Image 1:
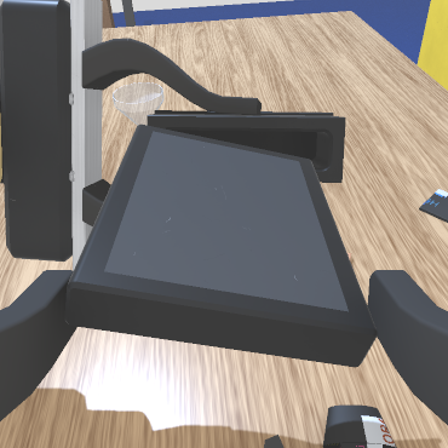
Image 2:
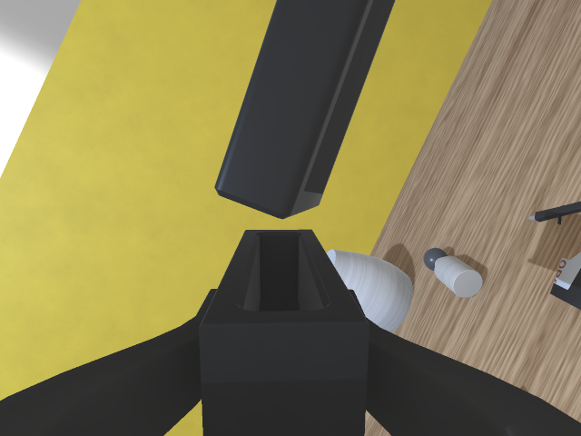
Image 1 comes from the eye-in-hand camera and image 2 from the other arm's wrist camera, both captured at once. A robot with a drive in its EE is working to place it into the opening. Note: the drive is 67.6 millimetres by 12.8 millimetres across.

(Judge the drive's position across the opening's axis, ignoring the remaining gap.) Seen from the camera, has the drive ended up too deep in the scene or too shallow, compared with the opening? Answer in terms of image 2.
Too shallow
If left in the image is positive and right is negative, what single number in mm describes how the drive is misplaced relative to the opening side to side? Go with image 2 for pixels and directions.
-1.2 mm
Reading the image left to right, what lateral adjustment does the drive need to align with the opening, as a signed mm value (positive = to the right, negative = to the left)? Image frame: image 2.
-1.2 mm
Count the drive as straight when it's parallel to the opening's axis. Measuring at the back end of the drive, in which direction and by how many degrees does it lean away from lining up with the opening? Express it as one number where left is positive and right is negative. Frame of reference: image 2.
-20°
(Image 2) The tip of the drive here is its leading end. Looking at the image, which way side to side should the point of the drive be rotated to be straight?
Right
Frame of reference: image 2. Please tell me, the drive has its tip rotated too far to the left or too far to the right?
Too far to the left.
